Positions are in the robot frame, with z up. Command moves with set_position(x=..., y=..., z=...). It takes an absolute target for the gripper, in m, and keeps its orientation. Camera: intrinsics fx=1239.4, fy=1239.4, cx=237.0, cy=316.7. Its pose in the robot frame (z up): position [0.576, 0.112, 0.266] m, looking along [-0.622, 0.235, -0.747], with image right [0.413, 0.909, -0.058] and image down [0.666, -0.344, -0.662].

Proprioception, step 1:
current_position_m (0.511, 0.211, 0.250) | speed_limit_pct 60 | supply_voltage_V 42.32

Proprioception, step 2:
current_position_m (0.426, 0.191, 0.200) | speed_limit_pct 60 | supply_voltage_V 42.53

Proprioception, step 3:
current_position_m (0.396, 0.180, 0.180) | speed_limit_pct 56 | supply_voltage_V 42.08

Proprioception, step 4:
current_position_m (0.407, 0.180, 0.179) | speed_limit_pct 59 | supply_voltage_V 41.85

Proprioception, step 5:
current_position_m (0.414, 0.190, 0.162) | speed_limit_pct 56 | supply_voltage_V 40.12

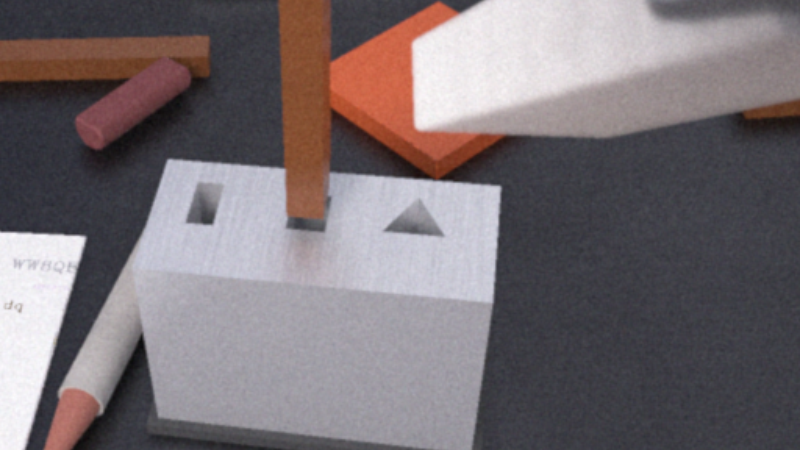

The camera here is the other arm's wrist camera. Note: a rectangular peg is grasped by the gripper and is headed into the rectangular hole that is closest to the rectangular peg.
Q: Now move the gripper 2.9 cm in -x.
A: set_position(x=0.385, y=0.190, z=0.162)
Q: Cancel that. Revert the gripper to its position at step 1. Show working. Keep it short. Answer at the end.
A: Now at (0.414, 0.190, 0.162)
Move by (0.097, 0.021, 0.088)
x: 0.414 + 0.097 = 0.511
y: 0.190 + 0.021 = 0.211
z: 0.162 + 0.088 = 0.250
=> set_position(x=0.511, y=0.211, z=0.250)
